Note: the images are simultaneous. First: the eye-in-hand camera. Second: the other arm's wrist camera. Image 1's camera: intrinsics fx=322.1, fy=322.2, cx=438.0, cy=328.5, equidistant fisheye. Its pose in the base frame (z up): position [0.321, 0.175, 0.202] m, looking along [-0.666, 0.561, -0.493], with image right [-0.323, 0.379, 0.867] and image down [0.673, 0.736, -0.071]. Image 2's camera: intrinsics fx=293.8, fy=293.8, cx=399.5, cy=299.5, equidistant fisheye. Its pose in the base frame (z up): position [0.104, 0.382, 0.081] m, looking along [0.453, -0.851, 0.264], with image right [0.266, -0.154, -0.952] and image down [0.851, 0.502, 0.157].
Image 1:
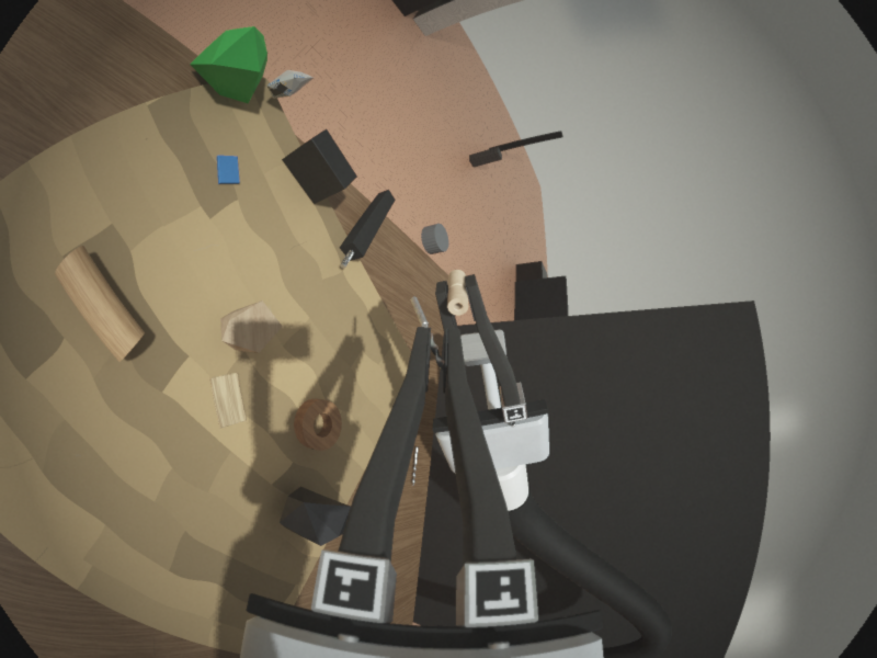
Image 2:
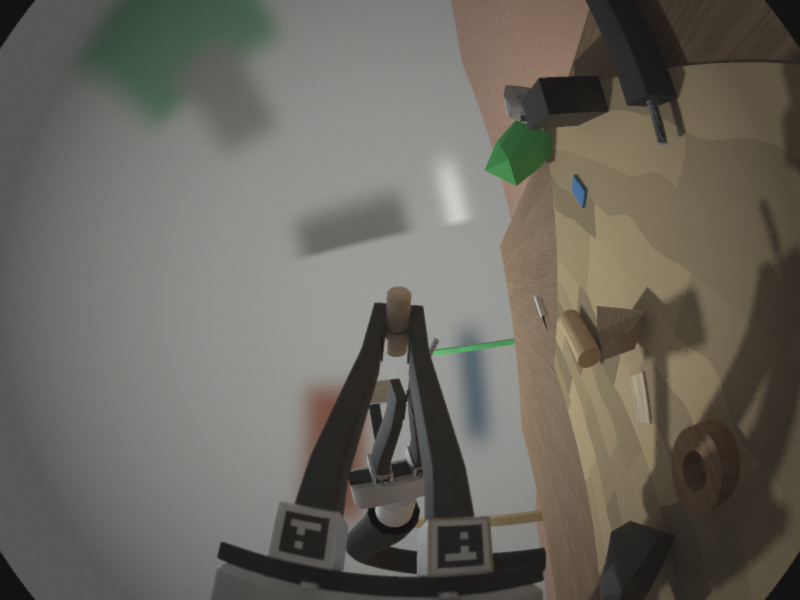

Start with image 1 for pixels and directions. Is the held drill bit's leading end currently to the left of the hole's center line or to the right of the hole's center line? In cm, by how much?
left, 2.42 cm
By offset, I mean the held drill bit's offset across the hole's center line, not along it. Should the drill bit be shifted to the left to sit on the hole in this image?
No
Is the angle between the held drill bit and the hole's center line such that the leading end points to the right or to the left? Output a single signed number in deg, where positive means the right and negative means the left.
-18.6
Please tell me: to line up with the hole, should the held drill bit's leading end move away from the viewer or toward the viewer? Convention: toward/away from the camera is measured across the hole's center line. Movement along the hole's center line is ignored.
away
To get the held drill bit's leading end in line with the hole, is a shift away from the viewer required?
yes
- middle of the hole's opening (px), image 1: [458, 306]
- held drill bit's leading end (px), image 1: [413, 299]
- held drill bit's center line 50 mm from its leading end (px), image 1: [441, 363]
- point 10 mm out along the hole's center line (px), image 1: [458, 317]
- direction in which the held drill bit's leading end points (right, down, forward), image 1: [-0.29, -0.61, 0.74]
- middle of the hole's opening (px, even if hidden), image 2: [396, 349]
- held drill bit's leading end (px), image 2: [436, 339]
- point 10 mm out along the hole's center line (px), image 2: [395, 363]
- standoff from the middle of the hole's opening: 0.06 cm
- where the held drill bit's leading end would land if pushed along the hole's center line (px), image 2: [436, 338]
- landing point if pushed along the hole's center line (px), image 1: [413, 298]
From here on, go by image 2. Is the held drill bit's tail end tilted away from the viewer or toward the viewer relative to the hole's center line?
toward
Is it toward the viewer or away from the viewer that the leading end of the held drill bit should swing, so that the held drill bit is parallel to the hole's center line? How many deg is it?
toward, 8.3 degrees
